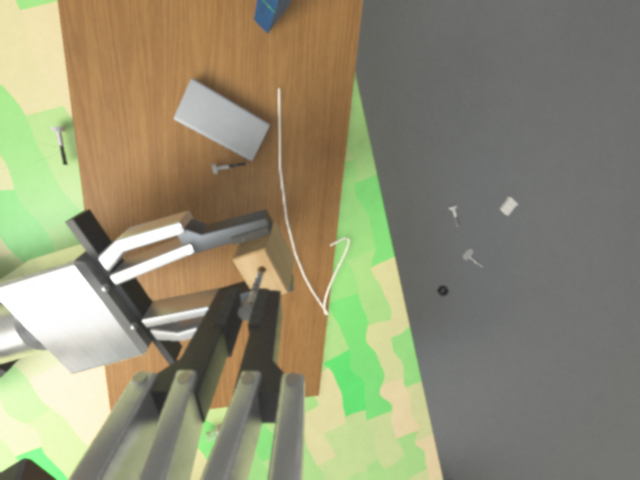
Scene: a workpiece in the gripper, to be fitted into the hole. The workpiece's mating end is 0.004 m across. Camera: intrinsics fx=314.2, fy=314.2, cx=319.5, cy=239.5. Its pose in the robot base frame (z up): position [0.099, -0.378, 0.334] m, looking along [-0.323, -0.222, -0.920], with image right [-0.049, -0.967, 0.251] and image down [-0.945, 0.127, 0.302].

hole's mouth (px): (262, 270)
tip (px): (259, 274)
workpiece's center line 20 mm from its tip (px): (252, 297)
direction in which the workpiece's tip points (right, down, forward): [0.02, -0.48, 0.87]
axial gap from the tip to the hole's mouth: 11.7 mm
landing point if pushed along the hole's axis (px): (263, 263)
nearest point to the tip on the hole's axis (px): (258, 281)
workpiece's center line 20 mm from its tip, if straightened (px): (252, 297)
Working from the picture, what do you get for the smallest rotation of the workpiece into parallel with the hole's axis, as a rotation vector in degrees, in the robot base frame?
[1, 1, 0]
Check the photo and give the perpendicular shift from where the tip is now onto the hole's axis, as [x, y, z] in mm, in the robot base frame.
[-4.6, 1.1, -1.1]
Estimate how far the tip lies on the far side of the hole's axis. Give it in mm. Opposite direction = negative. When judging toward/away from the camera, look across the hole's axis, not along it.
-4.9
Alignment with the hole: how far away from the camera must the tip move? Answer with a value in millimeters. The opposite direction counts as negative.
4.9
